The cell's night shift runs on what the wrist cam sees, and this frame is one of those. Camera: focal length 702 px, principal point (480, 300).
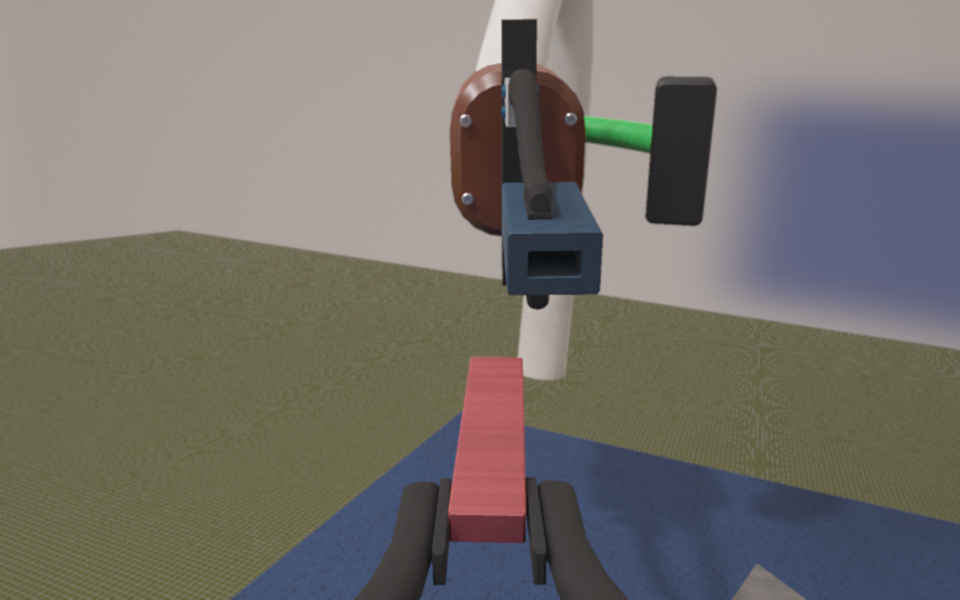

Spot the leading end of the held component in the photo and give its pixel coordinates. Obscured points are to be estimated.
(496, 367)
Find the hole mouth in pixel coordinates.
(554, 264)
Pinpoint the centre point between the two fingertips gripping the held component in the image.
(488, 491)
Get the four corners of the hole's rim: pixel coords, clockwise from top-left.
(527, 251), (582, 251), (581, 276), (527, 277)
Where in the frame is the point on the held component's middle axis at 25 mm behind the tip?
(494, 414)
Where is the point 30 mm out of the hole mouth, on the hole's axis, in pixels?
(567, 310)
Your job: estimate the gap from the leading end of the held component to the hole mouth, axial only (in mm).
6.9
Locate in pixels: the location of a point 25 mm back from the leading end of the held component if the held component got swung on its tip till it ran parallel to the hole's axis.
(499, 419)
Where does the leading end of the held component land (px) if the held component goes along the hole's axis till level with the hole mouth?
(496, 355)
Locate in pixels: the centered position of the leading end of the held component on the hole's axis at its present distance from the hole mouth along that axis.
(557, 273)
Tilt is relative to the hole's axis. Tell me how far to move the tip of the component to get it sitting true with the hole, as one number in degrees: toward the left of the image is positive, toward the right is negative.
2°
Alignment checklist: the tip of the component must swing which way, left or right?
left
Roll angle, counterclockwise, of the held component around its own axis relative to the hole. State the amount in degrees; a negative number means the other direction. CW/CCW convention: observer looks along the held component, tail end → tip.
0
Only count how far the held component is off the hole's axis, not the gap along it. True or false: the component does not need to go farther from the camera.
True
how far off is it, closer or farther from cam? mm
farther, 24.0 mm
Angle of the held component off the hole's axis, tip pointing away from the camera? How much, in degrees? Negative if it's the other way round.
3
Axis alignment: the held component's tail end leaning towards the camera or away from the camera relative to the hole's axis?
Towards
